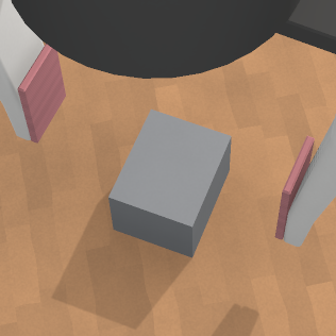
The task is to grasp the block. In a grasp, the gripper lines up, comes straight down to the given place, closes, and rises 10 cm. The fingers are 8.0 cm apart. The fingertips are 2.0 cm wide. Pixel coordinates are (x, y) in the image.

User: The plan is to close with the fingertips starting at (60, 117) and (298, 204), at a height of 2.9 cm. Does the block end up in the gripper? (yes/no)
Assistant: no
